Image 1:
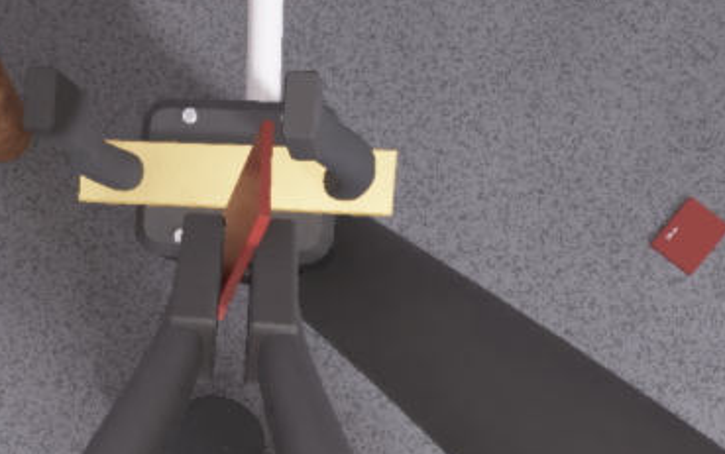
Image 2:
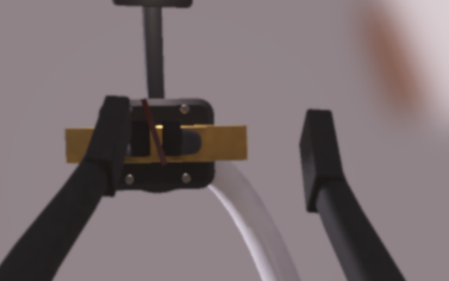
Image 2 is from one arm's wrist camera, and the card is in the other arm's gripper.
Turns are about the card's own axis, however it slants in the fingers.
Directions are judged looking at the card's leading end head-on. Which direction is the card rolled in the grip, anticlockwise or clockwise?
Anticlockwise
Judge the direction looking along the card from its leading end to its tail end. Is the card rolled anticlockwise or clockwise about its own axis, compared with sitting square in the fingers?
Anticlockwise
